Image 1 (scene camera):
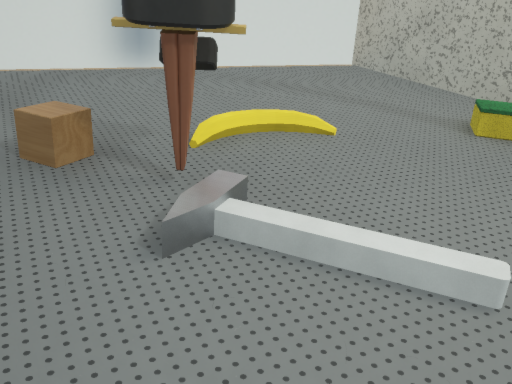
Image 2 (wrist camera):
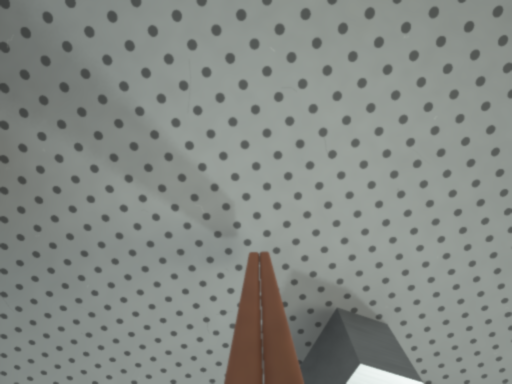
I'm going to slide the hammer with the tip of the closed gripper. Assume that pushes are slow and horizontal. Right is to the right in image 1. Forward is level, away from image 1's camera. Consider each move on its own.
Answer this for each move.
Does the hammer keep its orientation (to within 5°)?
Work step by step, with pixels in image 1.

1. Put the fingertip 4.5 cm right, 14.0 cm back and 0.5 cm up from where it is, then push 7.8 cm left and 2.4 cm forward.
Center of mass: (222, 210)
Path: (222, 243) to (105, 219)
Looking along the push, its line passes 5.6 cm left of the center of mass.
Pushing on the left turns it clockwise.
Answer: No

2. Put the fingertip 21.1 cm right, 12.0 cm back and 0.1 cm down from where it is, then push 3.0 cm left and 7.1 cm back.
Center of mass: (222, 210)
Path: (475, 249) to (472, 312)
Looking along the push, its line passes 17.2 cm left of the center of mass.
Pushing on the left turns it clockwise.
Answer: No
